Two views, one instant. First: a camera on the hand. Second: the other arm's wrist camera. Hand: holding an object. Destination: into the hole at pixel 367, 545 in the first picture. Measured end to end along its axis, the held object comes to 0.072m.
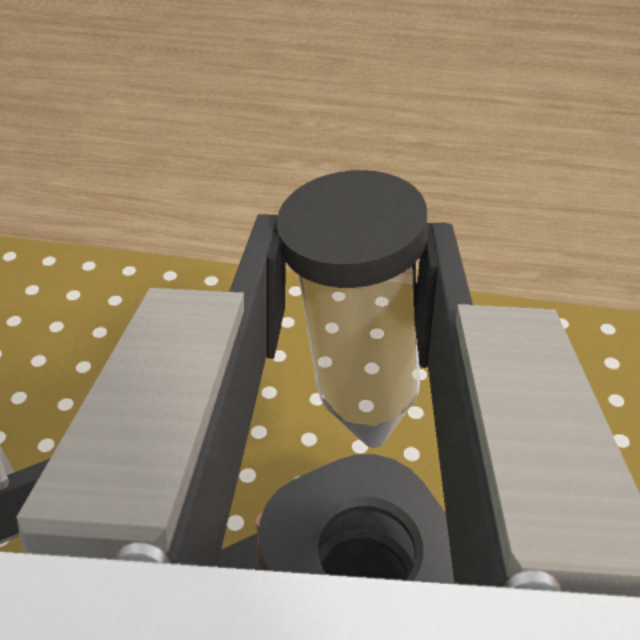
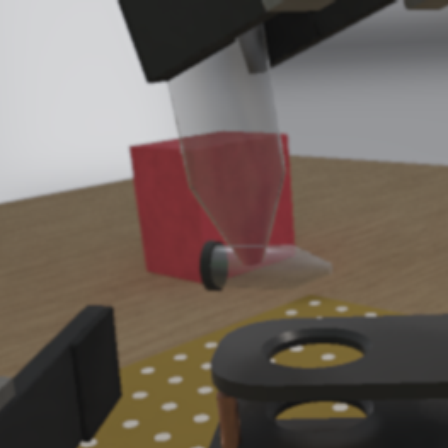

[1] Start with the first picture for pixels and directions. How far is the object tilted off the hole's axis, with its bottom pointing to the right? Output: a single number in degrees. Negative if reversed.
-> 7
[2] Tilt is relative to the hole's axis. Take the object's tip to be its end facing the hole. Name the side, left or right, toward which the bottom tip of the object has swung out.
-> right
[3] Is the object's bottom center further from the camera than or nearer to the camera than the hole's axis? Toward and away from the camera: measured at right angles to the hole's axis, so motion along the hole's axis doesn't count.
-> further
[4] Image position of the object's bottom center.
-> (373, 438)
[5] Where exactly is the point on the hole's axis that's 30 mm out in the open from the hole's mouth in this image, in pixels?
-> (374, 482)
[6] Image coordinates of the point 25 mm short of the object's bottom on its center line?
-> (367, 373)
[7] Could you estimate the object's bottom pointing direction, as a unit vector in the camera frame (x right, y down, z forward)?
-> [0.12, 0.71, 0.70]
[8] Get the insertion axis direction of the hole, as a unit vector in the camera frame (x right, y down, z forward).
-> [0.00, 0.69, 0.72]
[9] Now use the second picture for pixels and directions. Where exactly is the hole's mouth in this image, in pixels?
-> (316, 346)
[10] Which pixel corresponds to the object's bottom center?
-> (252, 261)
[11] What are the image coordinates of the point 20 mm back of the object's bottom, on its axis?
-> (238, 184)
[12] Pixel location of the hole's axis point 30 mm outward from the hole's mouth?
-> (310, 230)
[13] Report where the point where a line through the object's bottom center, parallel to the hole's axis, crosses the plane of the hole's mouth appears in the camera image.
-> (259, 334)
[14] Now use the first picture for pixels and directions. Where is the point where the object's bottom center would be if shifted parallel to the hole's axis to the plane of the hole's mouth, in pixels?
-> (369, 480)
